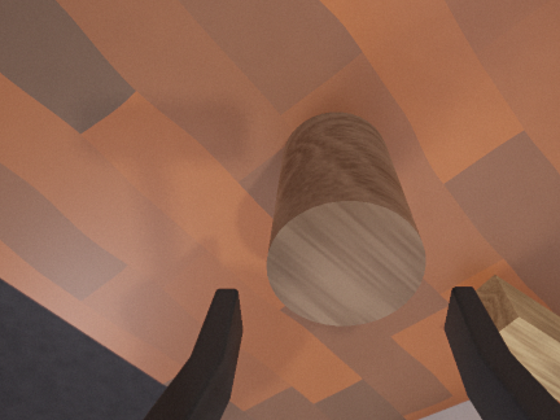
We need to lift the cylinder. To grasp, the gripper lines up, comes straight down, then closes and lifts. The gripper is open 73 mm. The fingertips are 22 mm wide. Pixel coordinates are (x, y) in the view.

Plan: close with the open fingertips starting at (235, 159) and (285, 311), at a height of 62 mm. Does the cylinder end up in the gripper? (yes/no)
no
